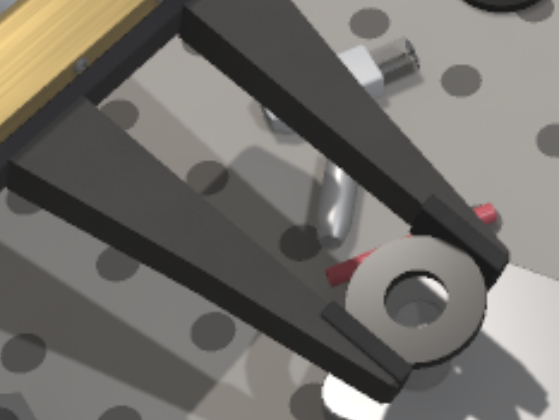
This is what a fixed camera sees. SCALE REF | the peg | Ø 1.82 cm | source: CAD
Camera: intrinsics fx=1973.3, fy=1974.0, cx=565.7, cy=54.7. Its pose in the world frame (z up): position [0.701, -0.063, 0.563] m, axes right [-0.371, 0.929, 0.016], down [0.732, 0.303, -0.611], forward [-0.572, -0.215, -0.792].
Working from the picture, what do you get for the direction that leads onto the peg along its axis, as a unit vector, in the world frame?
[0.00, 0.00, -1.00]

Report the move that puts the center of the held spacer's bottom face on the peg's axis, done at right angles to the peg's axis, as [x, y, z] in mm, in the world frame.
[-0.7, -0.5, 0.0]

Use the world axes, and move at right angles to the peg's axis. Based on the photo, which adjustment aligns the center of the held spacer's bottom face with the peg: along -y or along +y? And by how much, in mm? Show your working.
Move right ≈ -0.1 mm, along [-0.48, 0.88, 0.00]
Move to the far side ≈ 0.9 mm, along [-0.88, -0.48, 0.00]
y: -0.1 × 0.88 + 0.9 × -0.48 = -0.5 mm
So: -y, 0.5 mm

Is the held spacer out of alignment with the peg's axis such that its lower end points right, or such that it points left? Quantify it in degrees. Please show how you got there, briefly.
Lower end at (417, 305)
10 mm back along its center line: (414, 290)
If it were straight, that would be at (415, 287)
The difference has a component of 2.1 px left
At about 3.48 px/mm, that's 2.1 / 3.48 = 0.6 mm
Its tail end leans asin(0.6 / 10) = 3° that way, so its lower end points right
So: right, 3°

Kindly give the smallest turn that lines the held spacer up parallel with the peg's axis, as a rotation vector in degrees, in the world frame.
[-1, -5, 0]

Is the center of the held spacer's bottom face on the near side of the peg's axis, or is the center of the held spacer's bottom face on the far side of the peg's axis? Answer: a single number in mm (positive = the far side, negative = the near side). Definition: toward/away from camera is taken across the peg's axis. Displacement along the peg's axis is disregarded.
-0.9

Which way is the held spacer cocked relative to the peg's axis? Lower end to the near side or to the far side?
far side

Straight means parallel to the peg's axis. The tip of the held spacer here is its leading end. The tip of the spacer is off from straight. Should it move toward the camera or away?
toward
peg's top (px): (418, 322)
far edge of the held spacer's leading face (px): (411, 244)
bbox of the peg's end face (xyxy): [394, 301, 442, 343]
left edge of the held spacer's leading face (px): (347, 313)
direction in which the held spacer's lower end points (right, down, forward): [0.03, 0.55, 0.84]
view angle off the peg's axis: 30°
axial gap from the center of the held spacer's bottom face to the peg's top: 11.4 mm
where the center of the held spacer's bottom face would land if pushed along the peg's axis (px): (419, 324)
